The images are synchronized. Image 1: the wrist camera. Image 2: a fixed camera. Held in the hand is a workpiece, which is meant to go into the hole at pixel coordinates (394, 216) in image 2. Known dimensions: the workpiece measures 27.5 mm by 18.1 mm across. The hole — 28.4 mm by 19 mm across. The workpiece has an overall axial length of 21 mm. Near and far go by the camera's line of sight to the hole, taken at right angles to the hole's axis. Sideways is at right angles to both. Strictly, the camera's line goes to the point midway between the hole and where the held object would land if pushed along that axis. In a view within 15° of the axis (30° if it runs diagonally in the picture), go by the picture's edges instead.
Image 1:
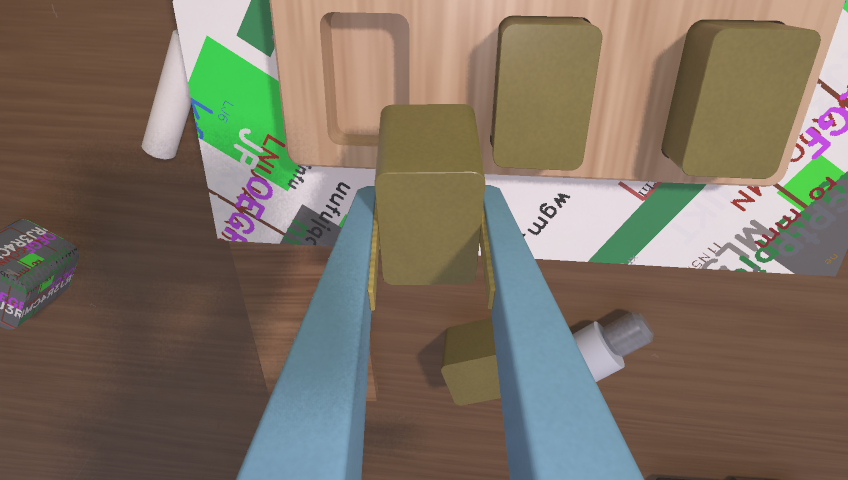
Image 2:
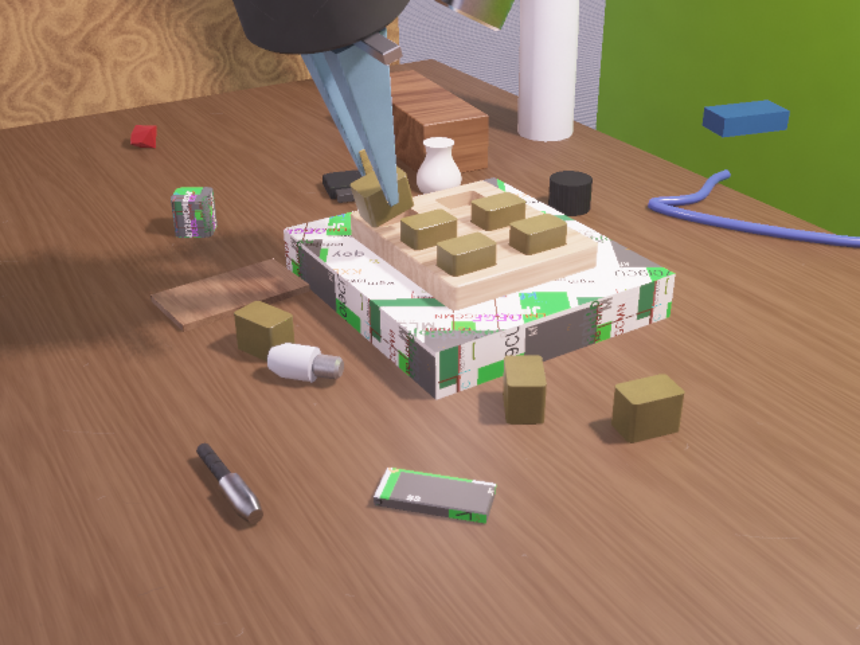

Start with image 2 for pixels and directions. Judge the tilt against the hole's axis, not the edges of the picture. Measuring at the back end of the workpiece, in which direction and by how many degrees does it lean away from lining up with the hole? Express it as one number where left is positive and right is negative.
+11.6°

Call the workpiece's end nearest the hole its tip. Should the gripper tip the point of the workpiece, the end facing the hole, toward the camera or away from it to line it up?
Toward the camera

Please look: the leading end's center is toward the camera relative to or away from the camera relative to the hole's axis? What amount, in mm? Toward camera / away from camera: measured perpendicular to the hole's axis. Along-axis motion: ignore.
toward, 20 mm

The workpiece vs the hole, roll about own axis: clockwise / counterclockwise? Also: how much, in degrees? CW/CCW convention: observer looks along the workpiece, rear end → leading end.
0.0 degrees

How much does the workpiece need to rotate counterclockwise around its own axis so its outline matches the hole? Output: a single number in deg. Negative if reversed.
0.0
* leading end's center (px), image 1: [427, 163]
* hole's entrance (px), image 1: [366, 83]
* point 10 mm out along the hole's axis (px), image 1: [356, 92]
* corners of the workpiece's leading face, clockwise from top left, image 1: [379, 104], [475, 103], [467, 212], [387, 213]
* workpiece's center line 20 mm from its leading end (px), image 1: [429, 229]
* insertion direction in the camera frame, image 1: [0.10, -0.45, 0.88]
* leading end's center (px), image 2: [386, 210]
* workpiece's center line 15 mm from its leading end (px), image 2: [380, 188]
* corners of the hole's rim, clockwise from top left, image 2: [365, 216], [407, 206], [424, 216], [381, 227]
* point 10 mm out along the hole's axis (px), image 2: [394, 200]
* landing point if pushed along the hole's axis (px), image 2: [387, 230]
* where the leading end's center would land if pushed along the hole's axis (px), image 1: [432, 145]

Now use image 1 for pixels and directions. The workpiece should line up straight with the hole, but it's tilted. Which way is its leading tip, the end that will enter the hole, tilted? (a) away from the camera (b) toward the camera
b
